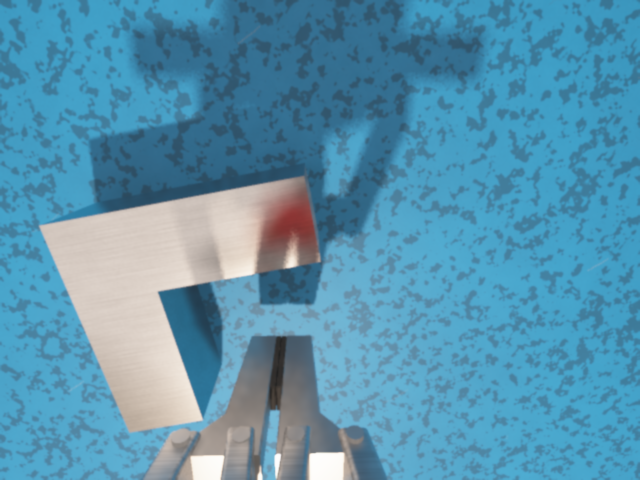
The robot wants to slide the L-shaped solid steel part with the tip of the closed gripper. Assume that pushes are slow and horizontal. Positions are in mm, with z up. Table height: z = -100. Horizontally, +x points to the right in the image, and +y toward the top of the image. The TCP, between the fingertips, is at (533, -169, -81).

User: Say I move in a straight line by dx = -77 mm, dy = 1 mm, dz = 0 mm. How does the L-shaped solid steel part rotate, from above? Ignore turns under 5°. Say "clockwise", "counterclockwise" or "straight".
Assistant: clockwise

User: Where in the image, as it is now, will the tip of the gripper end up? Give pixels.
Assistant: (77, 347)

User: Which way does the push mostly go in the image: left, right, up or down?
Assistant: left
